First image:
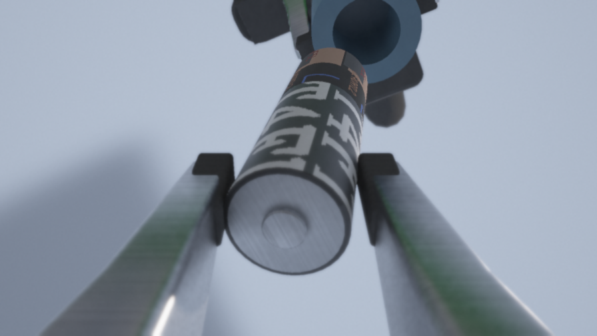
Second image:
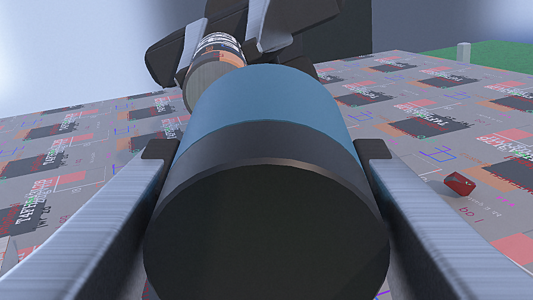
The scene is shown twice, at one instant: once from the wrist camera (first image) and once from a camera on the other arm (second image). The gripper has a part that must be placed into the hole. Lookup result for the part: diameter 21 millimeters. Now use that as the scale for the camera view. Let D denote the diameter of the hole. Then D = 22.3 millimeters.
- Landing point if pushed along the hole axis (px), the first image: x=327, y=50
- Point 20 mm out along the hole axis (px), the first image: x=373, y=53
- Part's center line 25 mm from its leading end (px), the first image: x=319, y=117
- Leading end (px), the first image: x=330, y=83
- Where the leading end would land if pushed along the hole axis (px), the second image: x=206, y=137
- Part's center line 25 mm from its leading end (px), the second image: x=219, y=76
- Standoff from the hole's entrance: 29 mm
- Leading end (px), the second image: x=218, y=93
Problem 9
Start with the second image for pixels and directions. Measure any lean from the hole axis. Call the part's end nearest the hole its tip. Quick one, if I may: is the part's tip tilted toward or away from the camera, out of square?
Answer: Toward
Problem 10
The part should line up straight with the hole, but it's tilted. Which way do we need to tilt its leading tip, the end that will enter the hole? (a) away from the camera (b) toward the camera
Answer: a
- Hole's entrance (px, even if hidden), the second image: x=266, y=139
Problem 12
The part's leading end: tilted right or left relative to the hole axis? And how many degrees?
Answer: Right, 4.5°
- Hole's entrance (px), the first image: x=366, y=32
